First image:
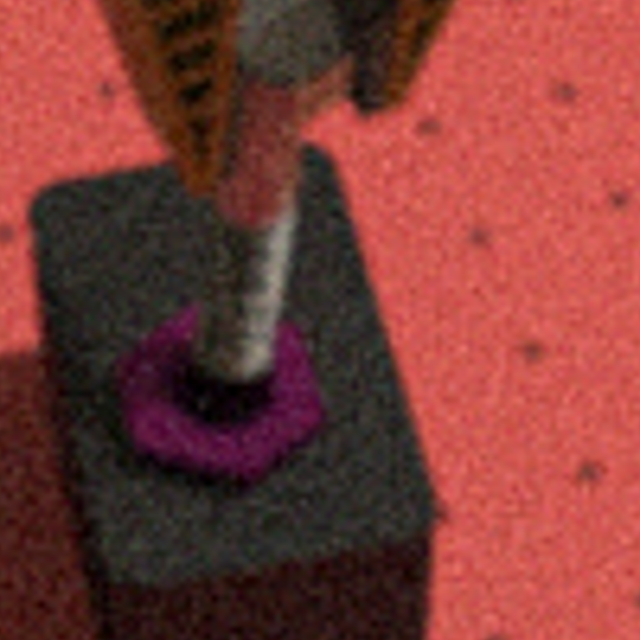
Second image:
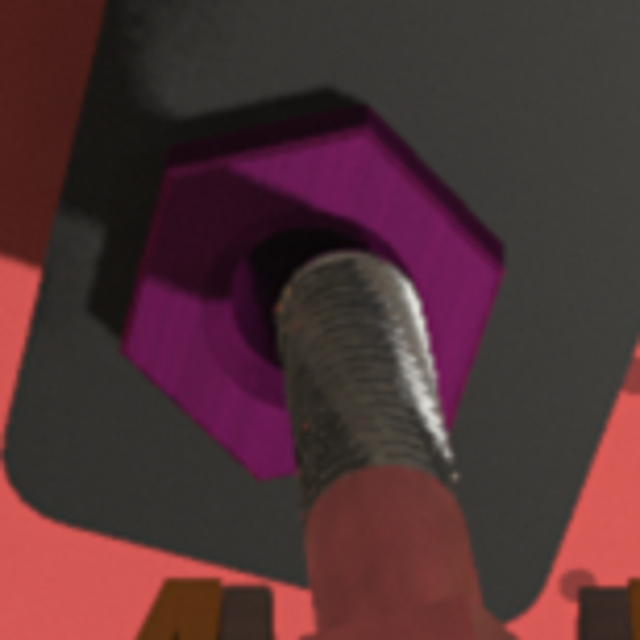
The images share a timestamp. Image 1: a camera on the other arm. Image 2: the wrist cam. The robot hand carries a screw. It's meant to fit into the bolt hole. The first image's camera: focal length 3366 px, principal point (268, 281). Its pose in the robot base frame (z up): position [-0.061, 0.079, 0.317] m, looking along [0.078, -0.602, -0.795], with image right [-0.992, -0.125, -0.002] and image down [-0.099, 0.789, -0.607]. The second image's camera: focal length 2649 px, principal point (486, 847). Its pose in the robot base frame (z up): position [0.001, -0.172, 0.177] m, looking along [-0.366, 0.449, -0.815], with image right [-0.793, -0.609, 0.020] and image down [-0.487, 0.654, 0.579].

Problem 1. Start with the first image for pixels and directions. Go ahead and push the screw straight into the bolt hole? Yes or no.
No. Swing the screw's back end 6 degrees left, pivoting on its leading end. Move the screw 0.13 cm left and 0.22 cm to the near side. Then push it straight in.
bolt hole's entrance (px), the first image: (219, 384)
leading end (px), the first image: (231, 348)
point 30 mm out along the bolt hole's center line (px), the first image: (214, 199)
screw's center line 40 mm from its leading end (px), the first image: (269, 85)
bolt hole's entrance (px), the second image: (310, 314)
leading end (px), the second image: (347, 314)
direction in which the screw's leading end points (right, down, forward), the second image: [-0.12, -0.60, 0.79]
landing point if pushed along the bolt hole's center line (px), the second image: (349, 291)
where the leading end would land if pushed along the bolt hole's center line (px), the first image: (231, 366)
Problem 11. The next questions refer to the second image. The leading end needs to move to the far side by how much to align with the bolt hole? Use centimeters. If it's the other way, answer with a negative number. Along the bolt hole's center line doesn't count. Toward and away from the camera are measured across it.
0.15
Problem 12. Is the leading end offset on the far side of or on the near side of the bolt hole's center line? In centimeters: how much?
near side, 0.15 cm
